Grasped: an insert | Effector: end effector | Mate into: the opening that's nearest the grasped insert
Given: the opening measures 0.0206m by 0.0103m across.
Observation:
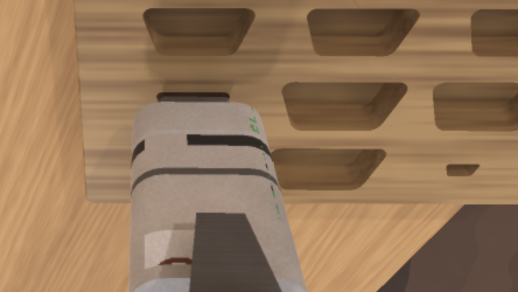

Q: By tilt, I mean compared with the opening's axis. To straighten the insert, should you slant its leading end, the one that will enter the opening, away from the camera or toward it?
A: toward

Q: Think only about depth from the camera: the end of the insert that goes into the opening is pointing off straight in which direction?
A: Away from the camera

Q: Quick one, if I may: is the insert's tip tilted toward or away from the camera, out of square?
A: Away
